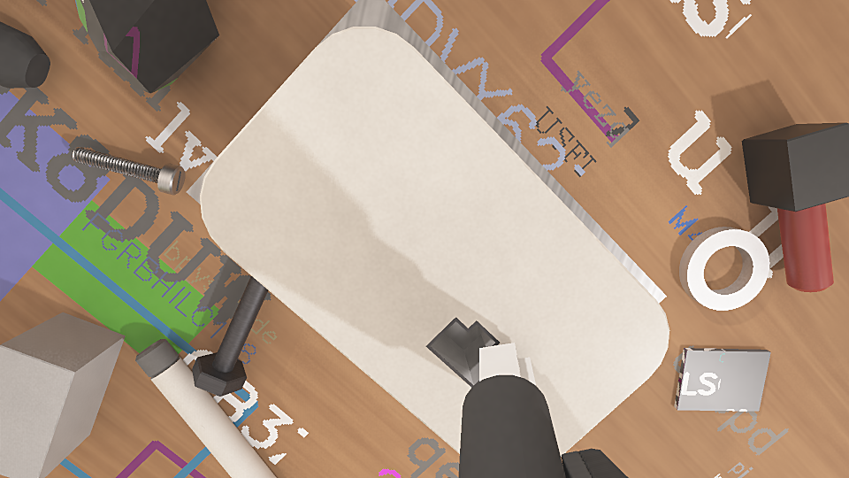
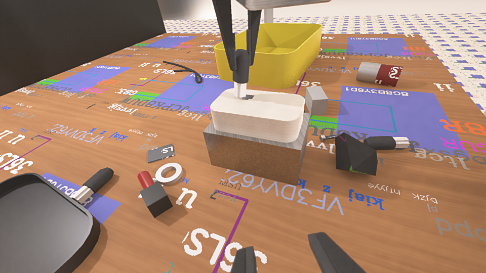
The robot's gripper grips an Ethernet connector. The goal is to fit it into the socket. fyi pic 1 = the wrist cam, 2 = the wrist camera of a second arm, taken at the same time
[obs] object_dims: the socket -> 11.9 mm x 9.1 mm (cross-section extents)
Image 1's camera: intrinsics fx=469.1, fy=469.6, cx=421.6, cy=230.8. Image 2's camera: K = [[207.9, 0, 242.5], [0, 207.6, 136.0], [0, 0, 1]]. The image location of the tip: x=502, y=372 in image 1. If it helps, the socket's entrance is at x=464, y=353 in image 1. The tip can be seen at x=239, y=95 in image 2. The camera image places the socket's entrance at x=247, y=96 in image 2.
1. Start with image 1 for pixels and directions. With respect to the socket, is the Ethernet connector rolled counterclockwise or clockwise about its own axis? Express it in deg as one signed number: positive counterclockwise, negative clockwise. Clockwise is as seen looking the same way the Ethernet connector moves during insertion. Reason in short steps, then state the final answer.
Across its tip, its midline runs from x=479, y=376 to x=526, y=369
Matched to the socket, that would run from x=485, y=387 to x=520, y=358
So it's rolled about 33° clockwise
Final answer: -33
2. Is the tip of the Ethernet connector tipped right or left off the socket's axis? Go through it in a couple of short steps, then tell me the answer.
Tip at x=502, y=372
20 mm back along its center line: x=509, y=442
If it were straight, that would be at x=531, y=440
The difference has a component of 21.3 px left
At about 6.84 px/mm, that's 21.3 / 6.84 = 3.1 mm
Its tail end leans asin(3.1 / 20) = 9° that way, so its tip points right
Final answer: right
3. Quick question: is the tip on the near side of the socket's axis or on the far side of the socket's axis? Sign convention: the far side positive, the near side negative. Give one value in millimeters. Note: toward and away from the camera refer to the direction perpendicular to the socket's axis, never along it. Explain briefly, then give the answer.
Image 1: tip at x=502, y=372, socket at x=464, y=353
Image 2: tip at x=239, y=95, socket at x=247, y=96
Let g be the gap along the axis, d the offset away from image 1's camera, and s the offset to the right in image 1
s ≈ 5.5 mm
In image 1 it looks 5.2 mm out along the axis: 0.46 g + 0.89 d - 0.06 s = 5.2
In image 2 it looks 2.0 mm out along the axis: 0.89 g + 0.35 d - 0.3 s = 2.0
Solving: g = 2.1 mm, d = 5.1 mm
Final answer: 5.1
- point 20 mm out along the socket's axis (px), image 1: x=482, y=415
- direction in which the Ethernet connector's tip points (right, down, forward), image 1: [0.12, -0.22, 0.97]
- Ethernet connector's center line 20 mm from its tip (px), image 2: x=240, y=75
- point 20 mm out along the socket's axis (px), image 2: x=245, y=78
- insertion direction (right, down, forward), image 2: [0.09, 0.78, 0.62]
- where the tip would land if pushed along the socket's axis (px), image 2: x=239, y=97
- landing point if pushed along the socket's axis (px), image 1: x=500, y=367
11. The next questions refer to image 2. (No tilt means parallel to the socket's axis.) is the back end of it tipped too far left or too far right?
right
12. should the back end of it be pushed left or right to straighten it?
left
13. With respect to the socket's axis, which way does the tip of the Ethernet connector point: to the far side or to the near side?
near side
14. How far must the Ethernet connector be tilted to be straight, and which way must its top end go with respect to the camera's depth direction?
4 degrees, top end toward the camera
